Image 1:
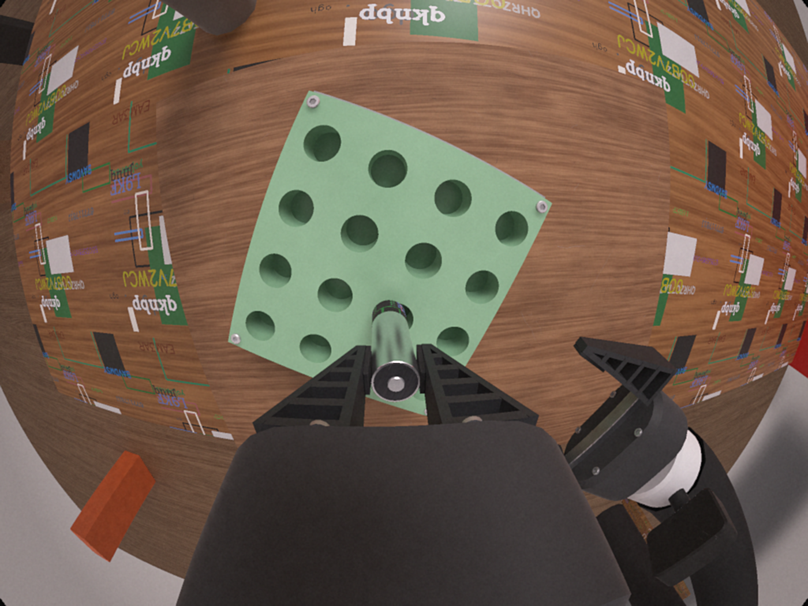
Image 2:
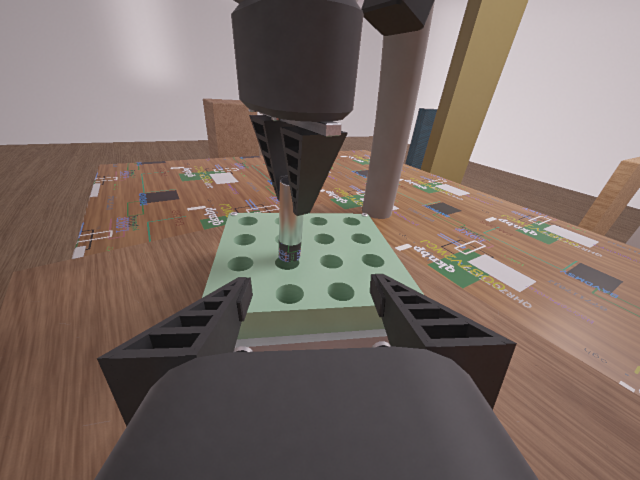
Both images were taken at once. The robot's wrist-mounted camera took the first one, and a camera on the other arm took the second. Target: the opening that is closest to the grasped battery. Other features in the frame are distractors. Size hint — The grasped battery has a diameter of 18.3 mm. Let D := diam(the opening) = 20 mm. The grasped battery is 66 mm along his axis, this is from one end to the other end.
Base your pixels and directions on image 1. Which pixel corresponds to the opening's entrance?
(395, 319)
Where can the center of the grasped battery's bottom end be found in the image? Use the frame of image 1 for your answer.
(388, 315)
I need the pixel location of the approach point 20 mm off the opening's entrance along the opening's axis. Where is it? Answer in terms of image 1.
(396, 335)
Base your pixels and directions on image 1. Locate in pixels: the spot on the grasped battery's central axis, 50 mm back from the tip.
(393, 362)
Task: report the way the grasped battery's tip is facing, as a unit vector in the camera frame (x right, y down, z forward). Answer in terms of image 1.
[-0.08, -0.35, 0.93]
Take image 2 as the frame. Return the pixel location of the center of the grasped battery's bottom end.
(289, 255)
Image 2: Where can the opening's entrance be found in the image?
(287, 262)
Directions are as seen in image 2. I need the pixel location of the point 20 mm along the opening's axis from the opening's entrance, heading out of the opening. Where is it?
(287, 241)
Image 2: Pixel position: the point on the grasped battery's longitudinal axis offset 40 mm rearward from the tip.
(291, 213)
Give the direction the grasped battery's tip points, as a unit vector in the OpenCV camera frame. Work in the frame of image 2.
[-0.11, 0.83, 0.54]
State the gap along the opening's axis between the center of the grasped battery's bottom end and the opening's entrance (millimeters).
2.9 mm
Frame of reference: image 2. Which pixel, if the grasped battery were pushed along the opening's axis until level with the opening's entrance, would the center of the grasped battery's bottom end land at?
(289, 258)
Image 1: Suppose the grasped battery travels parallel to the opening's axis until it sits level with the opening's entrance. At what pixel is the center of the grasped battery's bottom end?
(388, 313)
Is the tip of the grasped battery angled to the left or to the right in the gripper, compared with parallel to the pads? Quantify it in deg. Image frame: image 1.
left, 3 deg
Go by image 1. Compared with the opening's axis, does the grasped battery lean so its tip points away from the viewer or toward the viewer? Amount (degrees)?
0 deg
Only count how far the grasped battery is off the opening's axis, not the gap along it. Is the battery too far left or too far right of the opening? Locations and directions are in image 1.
left
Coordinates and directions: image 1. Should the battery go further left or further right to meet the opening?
right
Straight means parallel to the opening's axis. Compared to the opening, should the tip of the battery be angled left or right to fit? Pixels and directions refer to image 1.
Right.
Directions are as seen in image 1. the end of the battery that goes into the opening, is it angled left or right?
left
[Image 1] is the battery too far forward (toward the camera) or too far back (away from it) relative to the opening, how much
too far forward, 3.9 mm
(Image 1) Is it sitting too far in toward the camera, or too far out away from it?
Too far in toward the camera
